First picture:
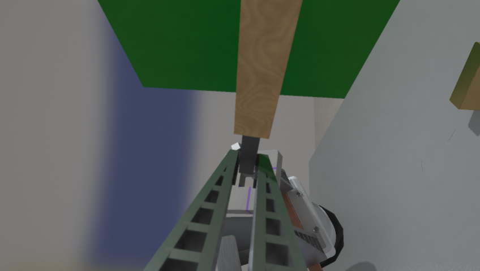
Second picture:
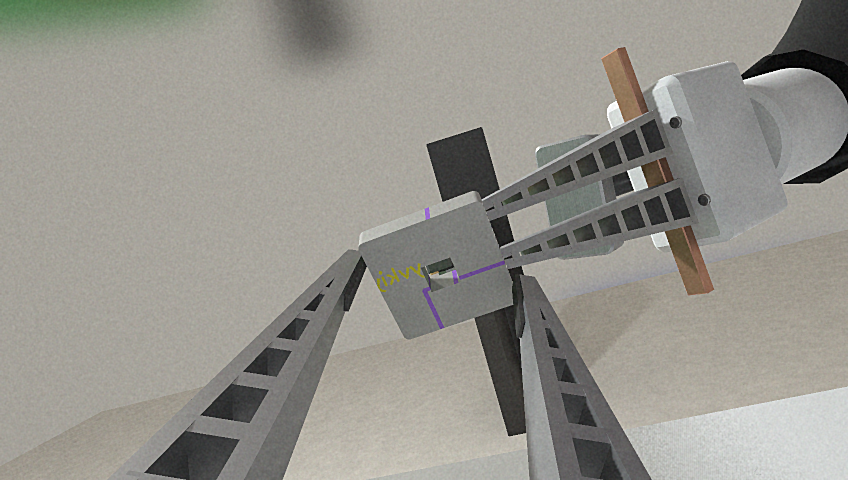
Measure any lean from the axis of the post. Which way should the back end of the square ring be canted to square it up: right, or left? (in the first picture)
It should be canted left.

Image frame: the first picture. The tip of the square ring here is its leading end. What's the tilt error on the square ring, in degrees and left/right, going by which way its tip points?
28° left

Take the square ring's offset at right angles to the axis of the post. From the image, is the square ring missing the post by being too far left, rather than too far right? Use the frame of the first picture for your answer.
No

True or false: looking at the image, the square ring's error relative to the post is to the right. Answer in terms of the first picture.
True

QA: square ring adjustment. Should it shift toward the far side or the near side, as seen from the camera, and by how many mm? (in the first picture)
Far side, 1.4 mm

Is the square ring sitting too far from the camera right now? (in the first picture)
No

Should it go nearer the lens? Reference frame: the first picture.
No
